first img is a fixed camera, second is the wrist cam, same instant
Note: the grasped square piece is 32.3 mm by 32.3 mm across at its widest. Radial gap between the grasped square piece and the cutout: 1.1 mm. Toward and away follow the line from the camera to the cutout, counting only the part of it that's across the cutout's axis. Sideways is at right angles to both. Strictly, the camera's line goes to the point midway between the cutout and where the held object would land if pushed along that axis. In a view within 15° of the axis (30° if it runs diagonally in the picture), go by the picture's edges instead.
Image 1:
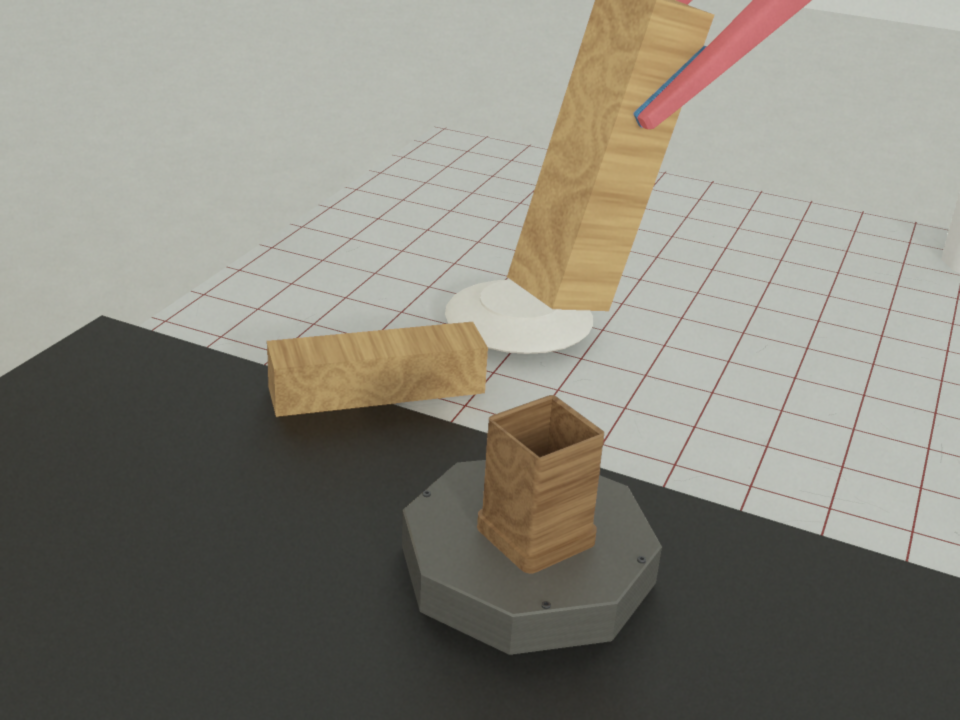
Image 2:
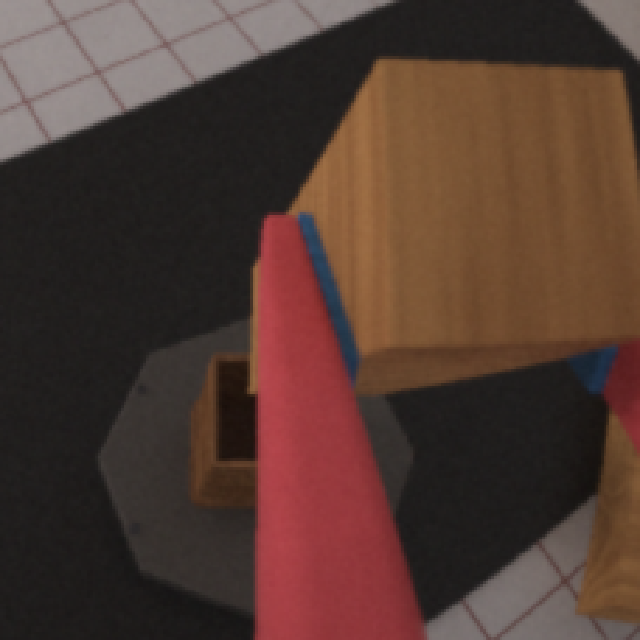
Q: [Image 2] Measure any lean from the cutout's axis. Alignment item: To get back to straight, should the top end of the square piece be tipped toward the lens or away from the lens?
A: The top end should be tipped 15° away from the lens.
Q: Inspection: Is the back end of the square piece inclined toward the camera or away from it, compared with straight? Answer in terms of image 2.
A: The back end is inclined 15° toward the camera.
